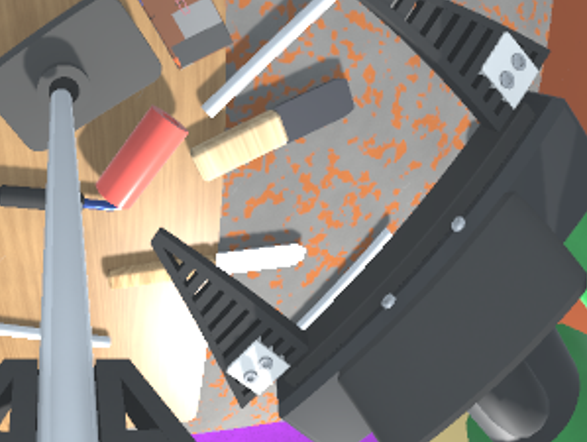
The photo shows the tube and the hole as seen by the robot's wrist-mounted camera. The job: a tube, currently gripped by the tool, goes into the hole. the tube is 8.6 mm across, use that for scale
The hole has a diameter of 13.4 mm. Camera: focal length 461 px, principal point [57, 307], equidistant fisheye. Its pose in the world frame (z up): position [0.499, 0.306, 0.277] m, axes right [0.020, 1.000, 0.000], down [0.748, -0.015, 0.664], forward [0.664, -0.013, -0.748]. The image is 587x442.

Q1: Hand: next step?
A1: It's lined up and straight, so slide it straight in.

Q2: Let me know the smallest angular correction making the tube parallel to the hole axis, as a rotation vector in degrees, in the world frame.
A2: [0, 0, 0]

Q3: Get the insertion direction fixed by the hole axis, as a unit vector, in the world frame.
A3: [0.00, 0.00, -1.00]

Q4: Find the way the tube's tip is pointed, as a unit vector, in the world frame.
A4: [-0.01, 0.00, -1.00]

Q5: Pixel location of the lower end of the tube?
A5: [61, 98]

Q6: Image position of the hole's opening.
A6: [64, 91]

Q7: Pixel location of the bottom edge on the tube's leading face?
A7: [61, 108]

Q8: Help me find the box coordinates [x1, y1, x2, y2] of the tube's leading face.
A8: [50, 88, 71, 108]

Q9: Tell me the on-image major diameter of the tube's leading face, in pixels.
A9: 21

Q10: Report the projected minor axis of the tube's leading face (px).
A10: 19

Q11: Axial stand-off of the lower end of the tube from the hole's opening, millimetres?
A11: Hard to tell when looking along the axis: roughly 0 to 18 mm. A look from the side would settle it.

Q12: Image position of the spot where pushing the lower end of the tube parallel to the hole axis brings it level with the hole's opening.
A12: [60, 93]

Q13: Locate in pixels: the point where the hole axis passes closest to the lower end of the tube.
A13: [64, 96]

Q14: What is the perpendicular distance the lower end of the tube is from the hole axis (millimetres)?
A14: 1.8
